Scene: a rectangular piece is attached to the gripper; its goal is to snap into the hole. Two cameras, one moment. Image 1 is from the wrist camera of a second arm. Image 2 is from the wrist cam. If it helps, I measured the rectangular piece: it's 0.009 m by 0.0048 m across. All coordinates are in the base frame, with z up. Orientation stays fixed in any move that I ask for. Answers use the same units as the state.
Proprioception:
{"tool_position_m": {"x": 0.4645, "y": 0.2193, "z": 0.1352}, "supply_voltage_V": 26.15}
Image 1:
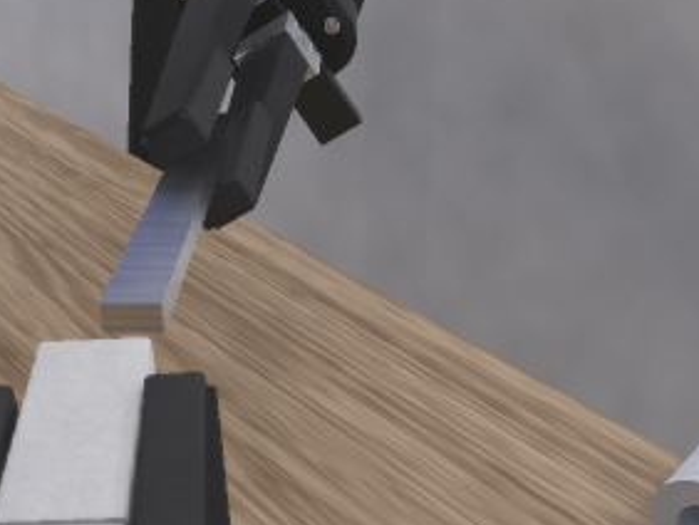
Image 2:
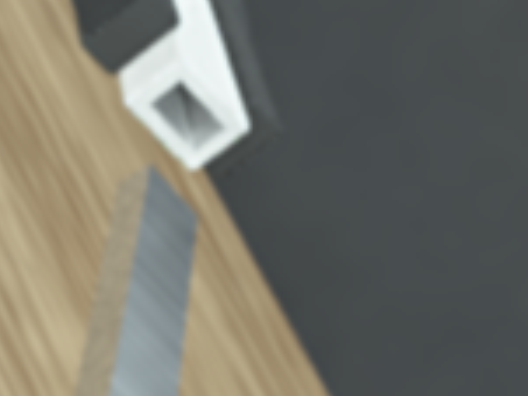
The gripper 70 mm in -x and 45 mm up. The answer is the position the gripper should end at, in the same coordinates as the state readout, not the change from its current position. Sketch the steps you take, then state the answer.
Now at {"x": 0.4645, "y": 0.2193, "z": 0.1352}
Move by {"x": -0.0700, "y": 0.0000, "z": 0.0450}
x: 0.4645 - 0.0700 = 0.3945
y: 0.2193 + 0.0000 = 0.2193
z: 0.1352 + 0.0450 = 0.1802
Final answer: {"x": 0.3945, "y": 0.2193, "z": 0.1802}
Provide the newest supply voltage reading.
26.15 V
